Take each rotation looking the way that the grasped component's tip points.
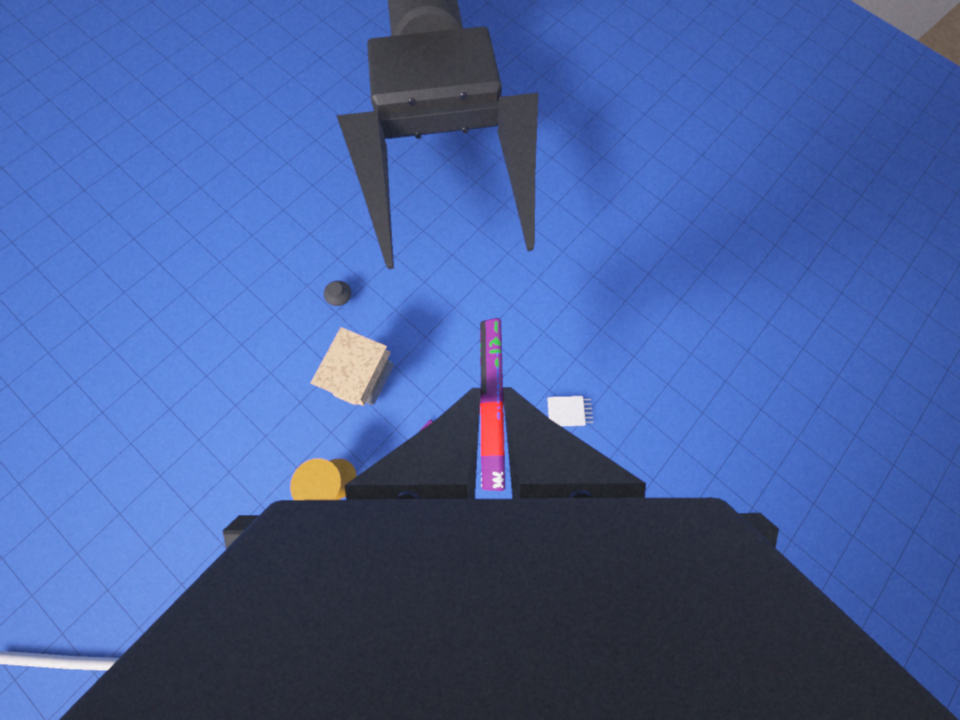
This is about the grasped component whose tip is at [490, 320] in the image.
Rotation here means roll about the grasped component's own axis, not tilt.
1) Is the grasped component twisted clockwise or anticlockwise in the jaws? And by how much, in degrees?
Anticlockwise, 28.5°
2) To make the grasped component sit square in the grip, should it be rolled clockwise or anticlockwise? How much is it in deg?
Clockwise, 28.5°
